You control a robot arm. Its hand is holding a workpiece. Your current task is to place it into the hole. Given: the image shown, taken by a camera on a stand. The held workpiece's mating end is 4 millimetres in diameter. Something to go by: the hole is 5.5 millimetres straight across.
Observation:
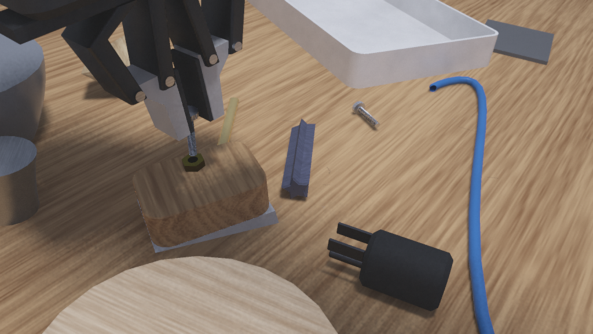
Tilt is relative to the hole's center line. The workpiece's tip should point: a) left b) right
b
